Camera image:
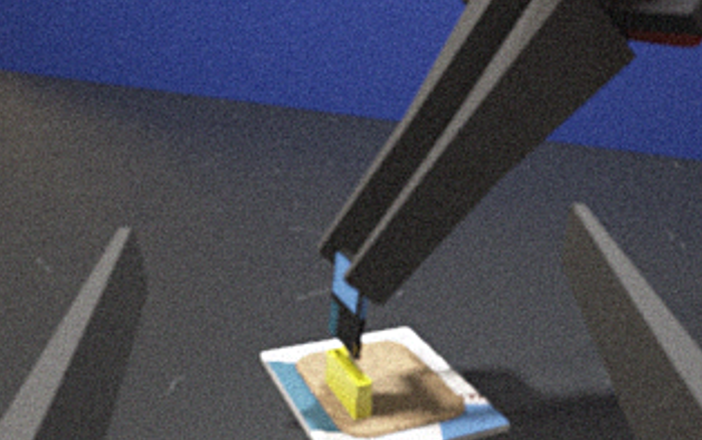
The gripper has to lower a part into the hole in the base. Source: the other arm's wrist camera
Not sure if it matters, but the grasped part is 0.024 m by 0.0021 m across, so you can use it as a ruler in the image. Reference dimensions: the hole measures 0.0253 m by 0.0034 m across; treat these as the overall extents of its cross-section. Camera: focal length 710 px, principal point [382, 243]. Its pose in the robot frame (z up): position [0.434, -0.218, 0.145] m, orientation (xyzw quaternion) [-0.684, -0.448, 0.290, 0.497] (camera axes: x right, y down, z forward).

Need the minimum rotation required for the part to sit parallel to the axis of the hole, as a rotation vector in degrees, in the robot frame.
[5, 0, 0]
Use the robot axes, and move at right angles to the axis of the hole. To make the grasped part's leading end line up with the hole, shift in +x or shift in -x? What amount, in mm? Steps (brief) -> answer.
Move right ≈ 1.9 mm, along [0.40, 0.92, 0.00]
Move away from the camera ≈ 0.8 mm, along [-0.92, 0.40, 0.00]
x: 1.9 × 0.4 + 0.8 × -0.92 = 0.0 mm
So: 0.0 mm
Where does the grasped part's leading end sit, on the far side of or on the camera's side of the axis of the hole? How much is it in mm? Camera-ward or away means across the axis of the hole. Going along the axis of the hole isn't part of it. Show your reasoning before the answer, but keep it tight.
Bottom at [343, 344], hole at [348, 364]
Gap along the axis ≈ 8.2 mm
Pushed straight in, it lands at [342, 365]
Its miss has a component of 1.2 px towards the camera
Scale that way ≈ 1.42 px/mm
Offset = 1.2 / 1.42 = 0.8 mm
So: 0.8 mm to the camera's side
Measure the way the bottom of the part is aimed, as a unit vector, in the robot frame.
[-0.01, -0.09, -1.00]
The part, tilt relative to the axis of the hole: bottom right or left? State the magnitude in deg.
5 degrees left
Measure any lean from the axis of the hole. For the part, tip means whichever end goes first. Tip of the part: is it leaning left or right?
Left.
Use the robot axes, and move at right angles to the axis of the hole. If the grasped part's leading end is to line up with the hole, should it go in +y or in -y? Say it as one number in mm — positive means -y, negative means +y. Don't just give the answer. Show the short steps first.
Move right ≈ 1.9 mm, along [0.40, 0.92, 0.00]
Move away from the camera ≈ 0.8 mm, along [-0.92, 0.40, 0.00]
y: 1.9 × 0.92 + 0.8 × 0.4 = 2.1 mm
So: -2.1
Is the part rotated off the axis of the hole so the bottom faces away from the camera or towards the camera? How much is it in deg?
2 degrees towards
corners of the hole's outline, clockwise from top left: [330, 349], [339, 347], [367, 380], [358, 382]
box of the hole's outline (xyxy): [330, 347, 367, 382]
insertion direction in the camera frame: [-0.05, 0.94, 0.34]
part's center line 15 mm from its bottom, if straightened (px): [344, 305]
